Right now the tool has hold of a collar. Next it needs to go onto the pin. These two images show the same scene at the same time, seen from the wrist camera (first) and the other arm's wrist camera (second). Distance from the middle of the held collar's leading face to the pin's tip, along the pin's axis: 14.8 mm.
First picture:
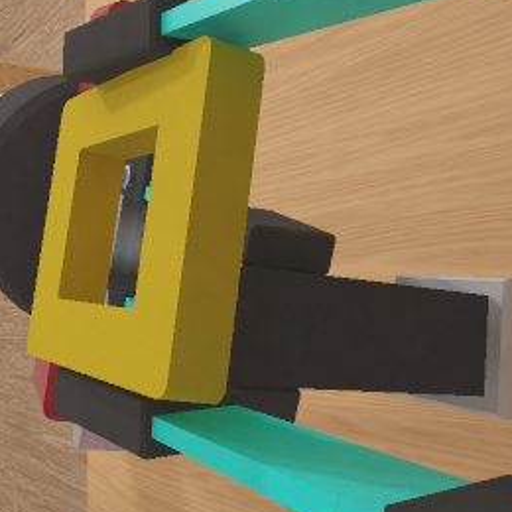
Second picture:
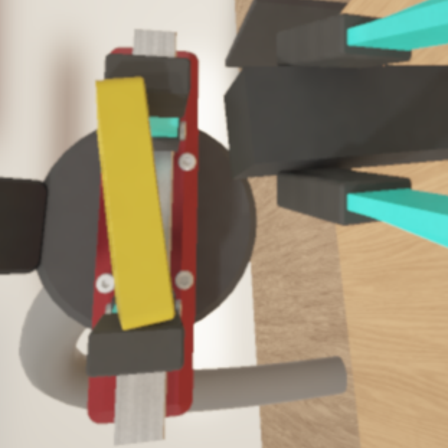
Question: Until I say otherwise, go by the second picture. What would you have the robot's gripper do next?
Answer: Tilt the collar's back end 3.2° up in the image, pivoting on its leading end. Move the collar 0.0125 m up in the image and 0.0089 m towards the camera. Then slide it straight on.
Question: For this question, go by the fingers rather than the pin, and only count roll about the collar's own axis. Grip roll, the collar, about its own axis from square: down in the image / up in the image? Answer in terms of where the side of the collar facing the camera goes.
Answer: Up
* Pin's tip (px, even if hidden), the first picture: x=195, y=319
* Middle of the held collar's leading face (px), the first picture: x=153, y=229
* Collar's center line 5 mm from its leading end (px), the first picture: x=118, y=222
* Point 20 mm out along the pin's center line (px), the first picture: x=70, y=308
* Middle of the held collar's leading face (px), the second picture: x=149, y=204
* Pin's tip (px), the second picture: x=237, y=126
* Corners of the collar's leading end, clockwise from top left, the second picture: x=143, y=73, x=176, y=319, x=153, y=304, x=131, y=130
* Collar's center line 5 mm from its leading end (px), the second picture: x=119, y=209
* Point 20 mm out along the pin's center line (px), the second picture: x=116, y=132
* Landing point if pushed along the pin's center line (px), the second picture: x=230, y=196
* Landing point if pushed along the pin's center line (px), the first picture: x=249, y=243
